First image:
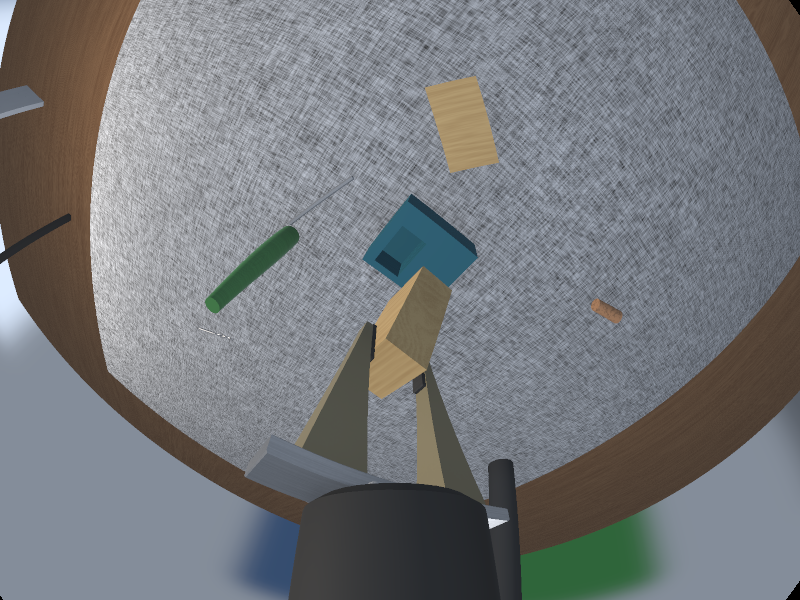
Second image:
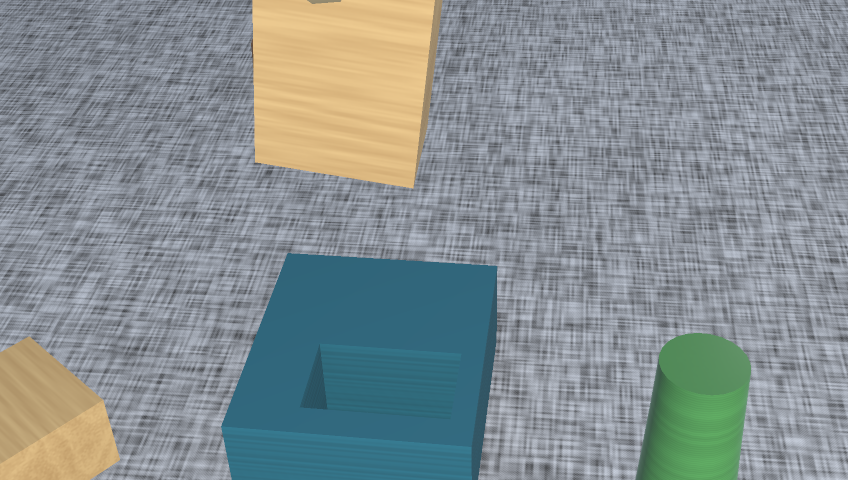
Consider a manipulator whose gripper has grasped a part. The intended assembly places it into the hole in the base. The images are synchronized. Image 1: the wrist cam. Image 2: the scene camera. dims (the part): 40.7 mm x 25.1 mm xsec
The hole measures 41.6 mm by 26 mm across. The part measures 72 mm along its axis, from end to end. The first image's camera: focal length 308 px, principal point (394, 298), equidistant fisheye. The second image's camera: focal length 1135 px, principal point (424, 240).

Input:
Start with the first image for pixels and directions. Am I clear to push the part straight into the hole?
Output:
No. Tilt the part's rear end 9 deg to the right and 4 deg toward the viewer, pivoting on its tip. Shift the part 21.7 mm to the left. Then slide it straight in.

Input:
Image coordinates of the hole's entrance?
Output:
(399, 252)

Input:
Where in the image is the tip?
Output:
(418, 296)

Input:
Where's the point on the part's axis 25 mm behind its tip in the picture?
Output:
(408, 317)

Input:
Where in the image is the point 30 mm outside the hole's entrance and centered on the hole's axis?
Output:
(395, 267)

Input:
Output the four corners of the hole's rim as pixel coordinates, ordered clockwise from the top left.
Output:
(402, 225), (426, 244), (397, 276), (374, 260)

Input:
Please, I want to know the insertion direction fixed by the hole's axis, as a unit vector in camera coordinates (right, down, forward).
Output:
[0.14, -0.52, 0.84]

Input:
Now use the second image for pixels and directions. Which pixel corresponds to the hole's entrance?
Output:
(382, 379)

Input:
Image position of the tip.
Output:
(343, 144)

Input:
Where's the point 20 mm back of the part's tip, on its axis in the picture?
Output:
(346, 82)

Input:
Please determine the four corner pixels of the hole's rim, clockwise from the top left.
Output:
(319, 343), (461, 353), (450, 419), (299, 407)

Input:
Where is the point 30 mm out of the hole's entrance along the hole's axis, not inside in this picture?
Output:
(376, 297)

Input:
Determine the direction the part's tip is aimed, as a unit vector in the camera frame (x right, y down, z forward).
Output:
[-0.09, 0.71, 0.70]

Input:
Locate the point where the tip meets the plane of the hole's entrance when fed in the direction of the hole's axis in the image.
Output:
(360, 331)

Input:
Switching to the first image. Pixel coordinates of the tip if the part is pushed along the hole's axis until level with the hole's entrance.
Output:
(424, 257)

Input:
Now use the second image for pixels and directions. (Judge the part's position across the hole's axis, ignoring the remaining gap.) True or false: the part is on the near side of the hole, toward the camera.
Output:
False

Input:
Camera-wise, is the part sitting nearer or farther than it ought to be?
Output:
farther
